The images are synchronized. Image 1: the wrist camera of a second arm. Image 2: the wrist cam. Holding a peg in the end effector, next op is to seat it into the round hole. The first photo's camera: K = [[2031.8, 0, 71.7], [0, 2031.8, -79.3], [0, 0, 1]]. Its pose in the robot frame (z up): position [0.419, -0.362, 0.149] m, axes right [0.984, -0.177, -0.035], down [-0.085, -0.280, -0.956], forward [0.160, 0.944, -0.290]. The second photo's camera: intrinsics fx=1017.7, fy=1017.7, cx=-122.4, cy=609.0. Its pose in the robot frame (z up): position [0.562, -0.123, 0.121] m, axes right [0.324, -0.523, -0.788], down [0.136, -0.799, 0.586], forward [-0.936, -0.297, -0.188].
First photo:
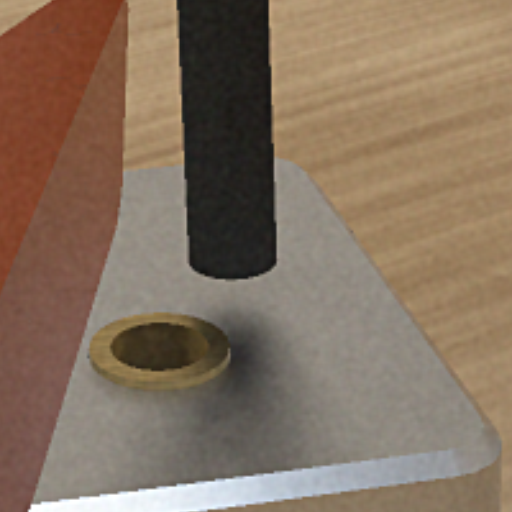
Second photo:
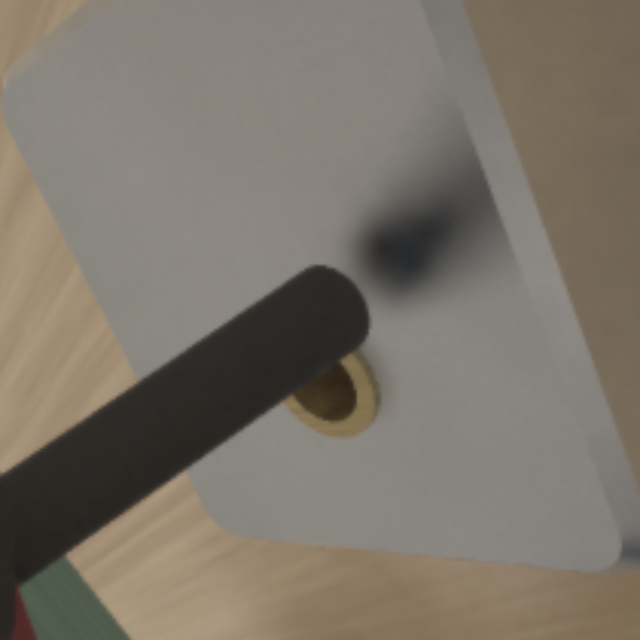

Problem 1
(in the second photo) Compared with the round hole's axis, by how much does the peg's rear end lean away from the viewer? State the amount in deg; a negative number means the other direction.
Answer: 0
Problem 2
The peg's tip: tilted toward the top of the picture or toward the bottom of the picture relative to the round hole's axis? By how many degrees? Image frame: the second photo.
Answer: down, 2°
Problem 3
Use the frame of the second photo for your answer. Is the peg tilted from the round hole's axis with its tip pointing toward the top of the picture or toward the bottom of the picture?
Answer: down
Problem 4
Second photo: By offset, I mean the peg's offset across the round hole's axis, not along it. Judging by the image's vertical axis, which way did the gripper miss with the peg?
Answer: Up
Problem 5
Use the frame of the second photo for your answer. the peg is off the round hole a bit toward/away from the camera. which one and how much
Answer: toward, 14 mm
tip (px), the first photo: [232, 260]
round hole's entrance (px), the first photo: [159, 346]
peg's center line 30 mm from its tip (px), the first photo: [223, 13]
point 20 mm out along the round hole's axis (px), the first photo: [155, 179]
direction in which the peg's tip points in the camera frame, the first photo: [0.06, 0.96, 0.26]
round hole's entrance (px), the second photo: [318, 383]
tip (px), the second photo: [329, 309]
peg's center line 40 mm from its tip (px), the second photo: [37, 511]
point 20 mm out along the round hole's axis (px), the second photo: [198, 476]
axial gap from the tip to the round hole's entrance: 4 mm
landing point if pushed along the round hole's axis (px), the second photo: [355, 290]
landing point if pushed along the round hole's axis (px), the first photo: [233, 290]
